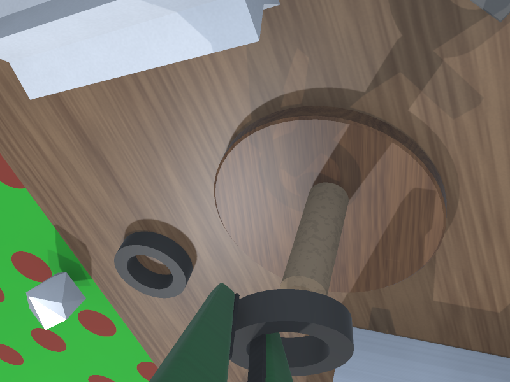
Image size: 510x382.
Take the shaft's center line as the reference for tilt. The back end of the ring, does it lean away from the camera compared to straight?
Yes
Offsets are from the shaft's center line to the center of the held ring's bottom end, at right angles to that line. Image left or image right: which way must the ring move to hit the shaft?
Image right
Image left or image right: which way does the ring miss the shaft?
Image left
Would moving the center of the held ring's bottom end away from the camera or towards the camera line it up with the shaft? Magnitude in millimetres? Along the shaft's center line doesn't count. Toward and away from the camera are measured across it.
Away, 5 mm
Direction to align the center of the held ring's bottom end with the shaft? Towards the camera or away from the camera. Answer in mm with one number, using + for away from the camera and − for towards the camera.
5
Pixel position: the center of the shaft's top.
(301, 297)
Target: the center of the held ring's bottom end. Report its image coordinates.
(288, 319)
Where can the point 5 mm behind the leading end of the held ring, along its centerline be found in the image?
(287, 337)
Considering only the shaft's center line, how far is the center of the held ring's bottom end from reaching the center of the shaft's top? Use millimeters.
12 mm
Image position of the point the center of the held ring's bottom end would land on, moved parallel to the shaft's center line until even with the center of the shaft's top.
(297, 285)
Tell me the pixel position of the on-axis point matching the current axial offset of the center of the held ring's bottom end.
(292, 332)
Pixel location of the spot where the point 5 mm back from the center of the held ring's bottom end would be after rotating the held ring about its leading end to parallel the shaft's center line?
(283, 335)
